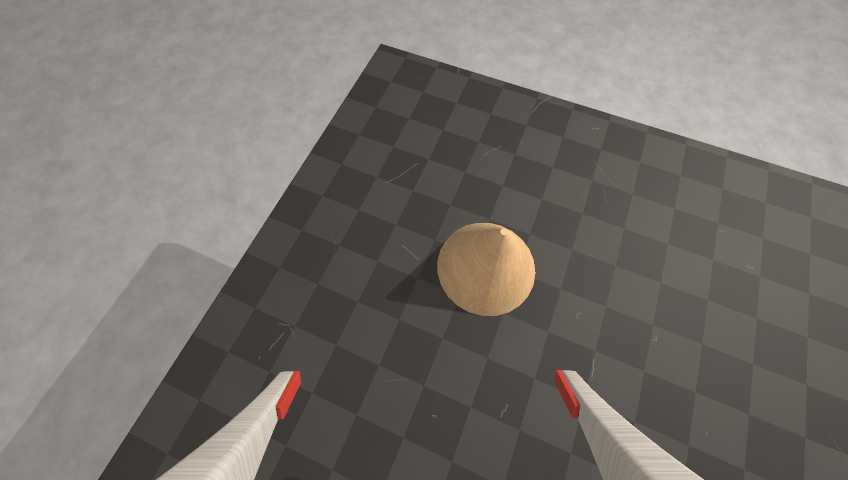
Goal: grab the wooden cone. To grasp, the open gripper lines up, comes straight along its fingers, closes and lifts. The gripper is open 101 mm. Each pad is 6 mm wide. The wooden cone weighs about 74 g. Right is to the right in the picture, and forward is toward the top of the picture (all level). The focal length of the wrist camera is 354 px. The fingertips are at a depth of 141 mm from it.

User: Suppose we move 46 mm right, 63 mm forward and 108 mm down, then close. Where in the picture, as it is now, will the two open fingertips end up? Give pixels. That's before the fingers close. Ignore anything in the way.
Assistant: (421, 287) and (557, 287)

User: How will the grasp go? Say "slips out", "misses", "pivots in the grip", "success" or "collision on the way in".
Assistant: slips out

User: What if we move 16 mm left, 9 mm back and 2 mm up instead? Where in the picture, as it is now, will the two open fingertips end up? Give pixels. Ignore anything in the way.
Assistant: (254, 400) and (517, 400)

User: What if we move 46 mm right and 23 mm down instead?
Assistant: (417, 377) and (639, 376)
